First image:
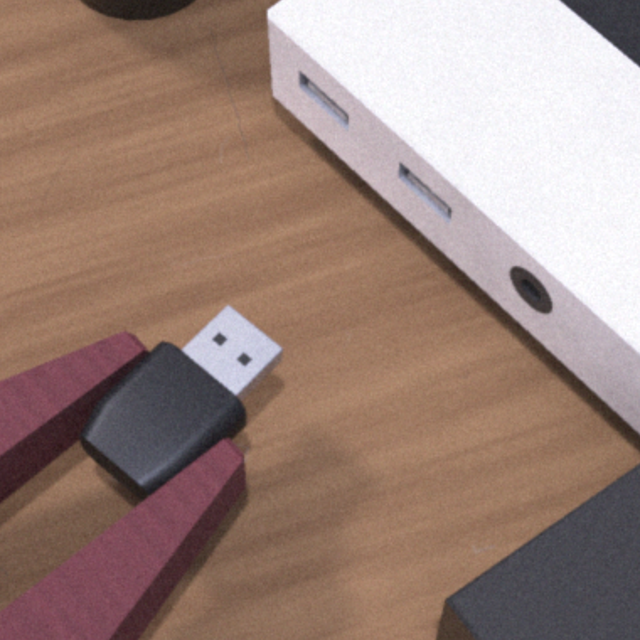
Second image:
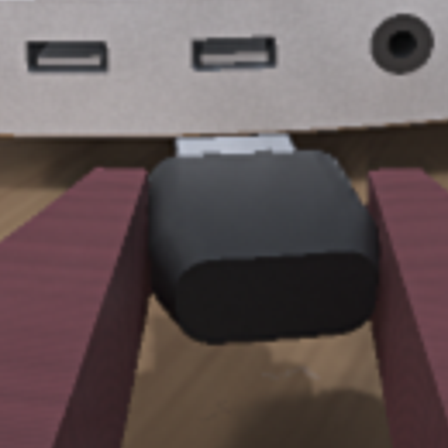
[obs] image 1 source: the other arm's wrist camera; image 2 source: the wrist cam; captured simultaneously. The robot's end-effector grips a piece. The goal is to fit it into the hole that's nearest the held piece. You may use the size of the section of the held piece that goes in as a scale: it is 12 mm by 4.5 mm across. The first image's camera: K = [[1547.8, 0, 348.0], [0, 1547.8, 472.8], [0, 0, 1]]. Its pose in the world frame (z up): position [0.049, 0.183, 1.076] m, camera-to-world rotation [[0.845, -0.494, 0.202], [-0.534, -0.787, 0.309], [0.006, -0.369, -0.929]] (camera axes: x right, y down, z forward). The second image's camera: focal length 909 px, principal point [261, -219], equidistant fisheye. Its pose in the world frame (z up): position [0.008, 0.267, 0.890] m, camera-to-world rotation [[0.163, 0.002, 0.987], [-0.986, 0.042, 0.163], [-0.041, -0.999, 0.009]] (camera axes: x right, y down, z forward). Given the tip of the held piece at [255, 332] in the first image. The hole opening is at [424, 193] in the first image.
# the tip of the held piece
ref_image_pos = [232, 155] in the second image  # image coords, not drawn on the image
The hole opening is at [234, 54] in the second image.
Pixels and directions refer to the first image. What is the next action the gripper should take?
Swing the piece's tail end 5 degrees toward the top of the picture and 5 degrees further from the camera, pivoting on its tip. Roll it 2 degrees anticlockwise, as seen from its tail end. Then slide it straight in.
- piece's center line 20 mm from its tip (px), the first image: [171, 415]
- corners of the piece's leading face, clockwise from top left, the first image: [228, 303], [283, 348], [283, 360], [228, 316]
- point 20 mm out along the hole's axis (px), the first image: [337, 263]
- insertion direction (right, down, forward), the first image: [0.73, -0.63, 0.26]
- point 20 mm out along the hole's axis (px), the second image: [232, 98]
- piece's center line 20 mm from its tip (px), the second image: [256, 231]
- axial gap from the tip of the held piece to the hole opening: 38.3 mm
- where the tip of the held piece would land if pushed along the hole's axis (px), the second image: [234, 55]
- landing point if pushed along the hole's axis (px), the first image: [425, 194]

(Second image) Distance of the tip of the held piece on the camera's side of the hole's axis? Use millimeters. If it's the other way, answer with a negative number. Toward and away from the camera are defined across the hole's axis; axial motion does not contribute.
-0.3

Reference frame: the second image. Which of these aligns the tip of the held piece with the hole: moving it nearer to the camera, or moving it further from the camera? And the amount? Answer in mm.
0.3 mm nearer
